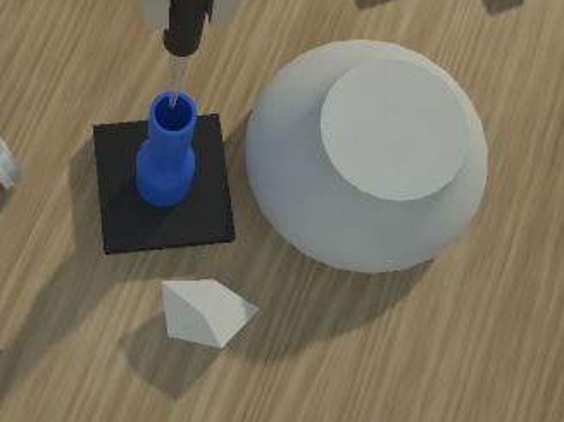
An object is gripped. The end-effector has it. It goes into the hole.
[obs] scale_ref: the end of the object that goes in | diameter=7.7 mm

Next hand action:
It's lined up and straight, so guide it straight in.
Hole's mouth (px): (173, 113)
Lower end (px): (172, 105)
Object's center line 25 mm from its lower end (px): (176, 78)
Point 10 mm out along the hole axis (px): (174, 103)
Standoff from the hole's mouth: 10.9 mm
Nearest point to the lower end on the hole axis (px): (174, 103)
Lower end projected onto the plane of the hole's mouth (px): (170, 115)
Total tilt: 0 degrees
